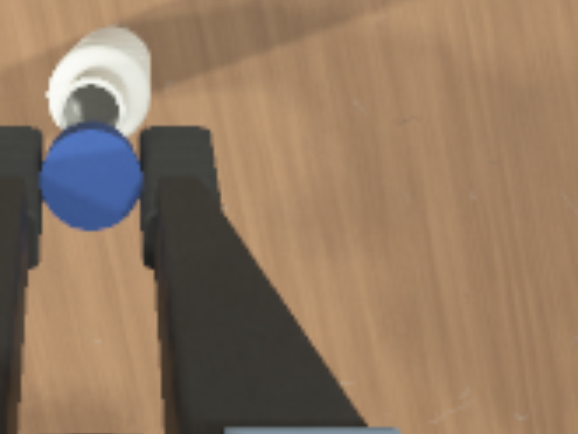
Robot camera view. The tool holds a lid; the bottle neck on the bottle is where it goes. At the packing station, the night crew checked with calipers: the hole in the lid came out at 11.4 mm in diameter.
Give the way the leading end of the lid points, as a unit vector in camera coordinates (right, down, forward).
[0.00, -0.08, 1.00]
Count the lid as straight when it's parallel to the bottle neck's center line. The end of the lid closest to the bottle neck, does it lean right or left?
It leans left.
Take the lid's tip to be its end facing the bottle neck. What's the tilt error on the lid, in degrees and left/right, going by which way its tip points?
3° left
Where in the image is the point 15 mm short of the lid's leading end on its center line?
[91, 180]
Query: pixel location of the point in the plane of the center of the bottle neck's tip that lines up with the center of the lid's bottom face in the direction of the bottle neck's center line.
[91, 164]
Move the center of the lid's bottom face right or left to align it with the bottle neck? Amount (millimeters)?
left, 0.1 mm
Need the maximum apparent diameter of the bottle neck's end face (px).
69 px
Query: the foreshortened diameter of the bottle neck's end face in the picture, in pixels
67 px
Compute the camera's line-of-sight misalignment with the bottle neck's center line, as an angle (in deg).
8°
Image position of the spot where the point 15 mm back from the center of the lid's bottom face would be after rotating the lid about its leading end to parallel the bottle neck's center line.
[84, 186]
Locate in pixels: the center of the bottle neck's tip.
[91, 112]
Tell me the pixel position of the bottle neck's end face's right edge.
[125, 112]
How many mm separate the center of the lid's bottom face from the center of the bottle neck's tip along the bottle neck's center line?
Can't tell exactly from nearly end-on: about 0 to 7 mm. A side view would settle it.
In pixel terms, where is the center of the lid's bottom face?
[91, 166]
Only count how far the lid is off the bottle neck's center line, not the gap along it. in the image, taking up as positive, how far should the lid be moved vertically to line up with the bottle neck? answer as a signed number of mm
+8.1 mm
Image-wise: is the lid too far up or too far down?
Too far down
